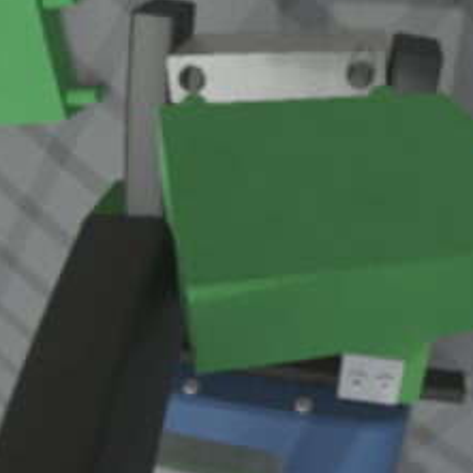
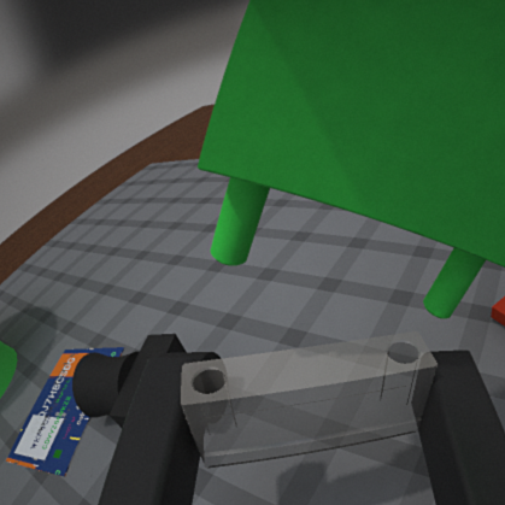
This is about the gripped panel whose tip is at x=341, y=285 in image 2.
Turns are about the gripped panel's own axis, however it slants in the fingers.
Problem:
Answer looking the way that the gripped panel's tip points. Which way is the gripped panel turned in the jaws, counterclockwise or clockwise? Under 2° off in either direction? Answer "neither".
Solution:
Clockwise

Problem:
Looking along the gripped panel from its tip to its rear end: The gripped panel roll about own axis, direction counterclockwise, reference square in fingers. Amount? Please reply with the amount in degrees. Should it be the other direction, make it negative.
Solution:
4.4

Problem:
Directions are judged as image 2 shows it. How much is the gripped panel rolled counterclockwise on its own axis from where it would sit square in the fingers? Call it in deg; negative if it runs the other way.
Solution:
-4.4

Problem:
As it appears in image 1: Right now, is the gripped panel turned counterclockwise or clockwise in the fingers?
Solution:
Clockwise
